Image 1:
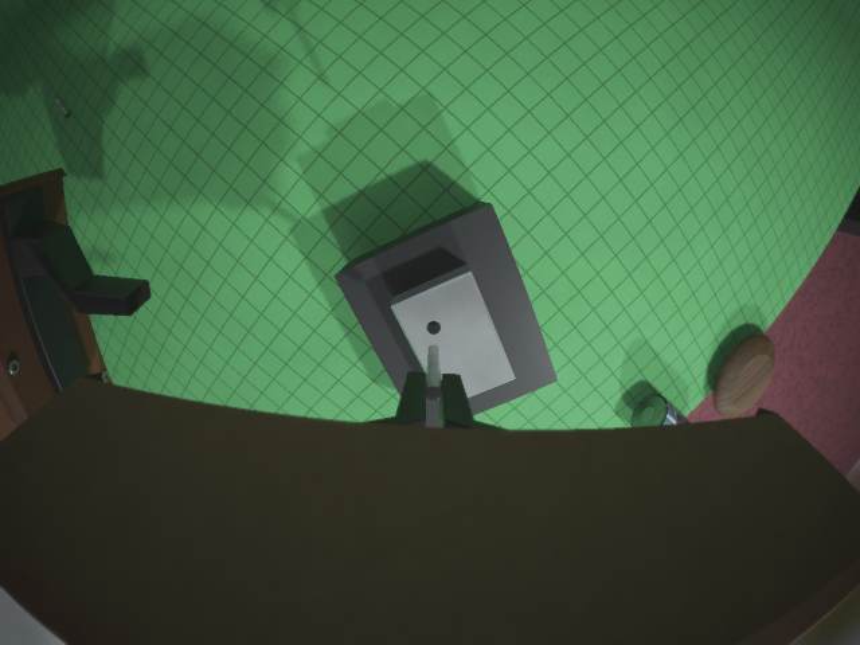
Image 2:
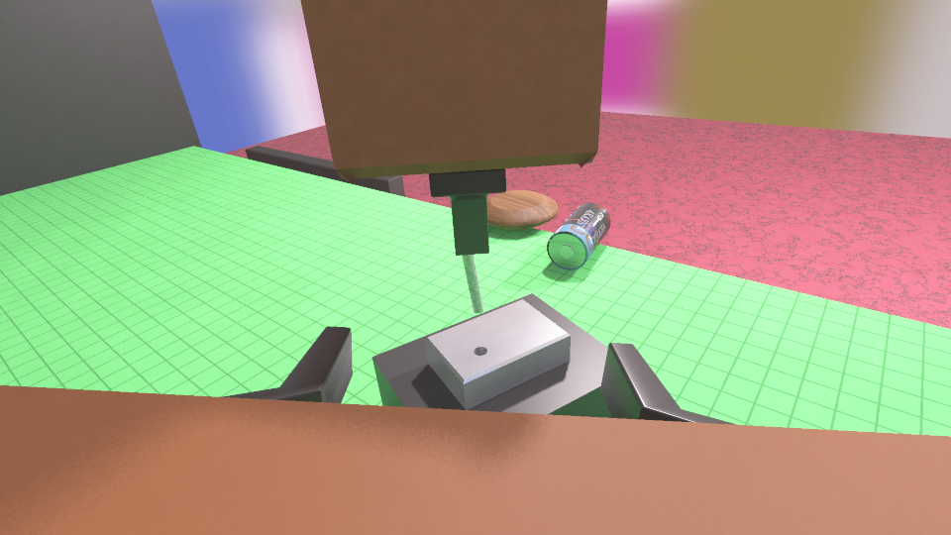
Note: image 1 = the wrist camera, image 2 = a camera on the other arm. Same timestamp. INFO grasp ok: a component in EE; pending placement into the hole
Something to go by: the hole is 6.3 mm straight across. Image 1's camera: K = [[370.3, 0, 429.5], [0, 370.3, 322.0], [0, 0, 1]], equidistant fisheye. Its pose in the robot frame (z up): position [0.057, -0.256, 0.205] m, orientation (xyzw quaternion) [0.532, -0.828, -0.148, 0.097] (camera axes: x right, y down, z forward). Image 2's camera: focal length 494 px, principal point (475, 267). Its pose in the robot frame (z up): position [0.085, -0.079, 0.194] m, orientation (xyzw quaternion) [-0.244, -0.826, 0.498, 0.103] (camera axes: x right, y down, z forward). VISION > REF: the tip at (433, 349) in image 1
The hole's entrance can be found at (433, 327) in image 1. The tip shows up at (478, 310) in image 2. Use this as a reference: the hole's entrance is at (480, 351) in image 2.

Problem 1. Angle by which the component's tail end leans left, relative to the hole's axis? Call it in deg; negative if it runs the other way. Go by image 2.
5

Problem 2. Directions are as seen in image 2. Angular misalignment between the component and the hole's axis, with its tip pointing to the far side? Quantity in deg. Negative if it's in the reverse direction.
1

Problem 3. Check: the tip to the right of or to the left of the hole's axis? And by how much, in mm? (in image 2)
right, 0.7 mm

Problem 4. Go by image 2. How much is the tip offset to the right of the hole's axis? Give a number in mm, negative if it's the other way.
0.7
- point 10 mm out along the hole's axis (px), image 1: (434, 336)
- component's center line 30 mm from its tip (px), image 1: (433, 381)
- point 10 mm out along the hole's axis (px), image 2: (479, 333)
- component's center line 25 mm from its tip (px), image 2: (468, 260)
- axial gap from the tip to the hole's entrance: 21.9 mm
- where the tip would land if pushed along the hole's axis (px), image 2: (482, 351)
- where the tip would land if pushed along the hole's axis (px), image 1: (433, 329)
